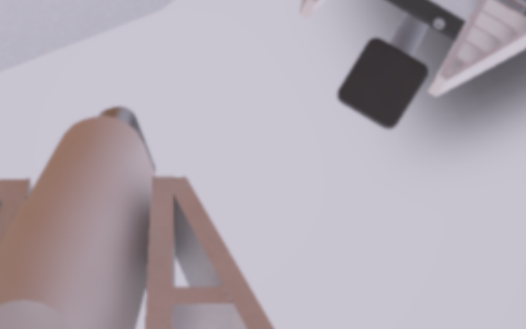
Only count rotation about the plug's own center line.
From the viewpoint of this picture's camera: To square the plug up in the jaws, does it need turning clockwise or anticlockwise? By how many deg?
18° clockwise
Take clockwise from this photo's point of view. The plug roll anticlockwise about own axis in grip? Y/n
yes
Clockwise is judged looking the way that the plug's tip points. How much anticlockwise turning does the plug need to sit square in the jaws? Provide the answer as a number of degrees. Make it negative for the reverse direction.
-18
